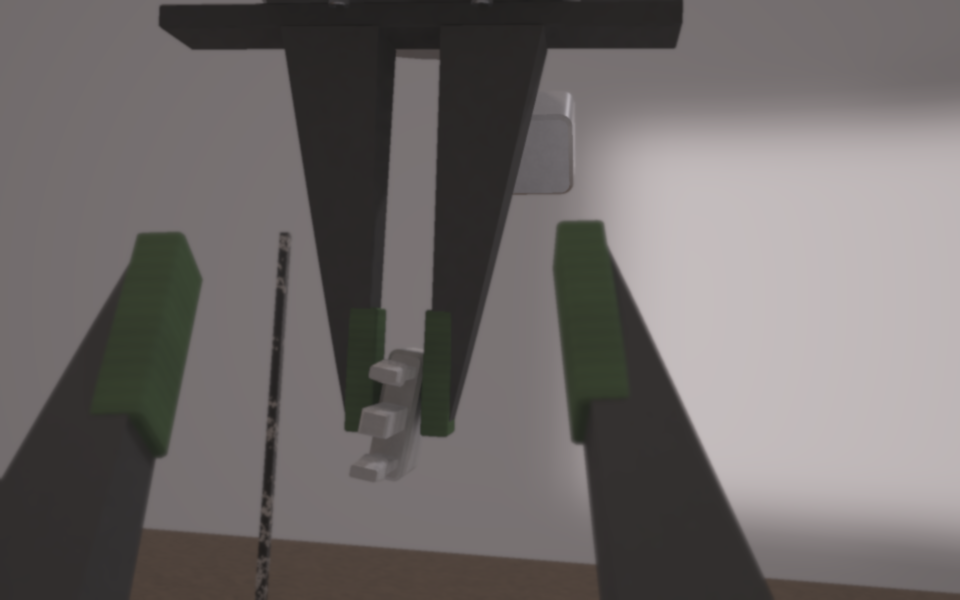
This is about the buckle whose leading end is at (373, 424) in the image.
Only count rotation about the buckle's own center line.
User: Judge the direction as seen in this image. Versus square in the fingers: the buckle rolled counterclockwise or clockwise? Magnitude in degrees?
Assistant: Clockwise, 9°

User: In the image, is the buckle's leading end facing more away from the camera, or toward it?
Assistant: Toward

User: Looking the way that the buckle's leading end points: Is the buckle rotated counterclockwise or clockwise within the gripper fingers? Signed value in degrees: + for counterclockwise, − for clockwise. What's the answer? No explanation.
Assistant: 9

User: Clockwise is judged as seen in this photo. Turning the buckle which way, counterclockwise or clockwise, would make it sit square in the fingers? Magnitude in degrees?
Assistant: Counterclockwise, 9°

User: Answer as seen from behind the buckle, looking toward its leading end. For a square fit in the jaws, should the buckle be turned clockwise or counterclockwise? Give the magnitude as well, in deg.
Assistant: Clockwise, 9°
